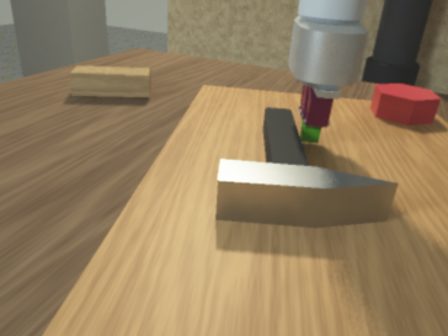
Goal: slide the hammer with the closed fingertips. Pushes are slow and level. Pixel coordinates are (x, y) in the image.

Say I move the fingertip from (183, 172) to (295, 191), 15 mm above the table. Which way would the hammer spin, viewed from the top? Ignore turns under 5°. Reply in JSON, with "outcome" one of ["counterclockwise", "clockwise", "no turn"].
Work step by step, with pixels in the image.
In the image, it goes mostly right.
The center of mass is at (287, 189).
The push's line passes through the center of mass.
Pushing right, through the center of mass, slides it with almost no turn.
Answer: {"outcome": "no turn"}
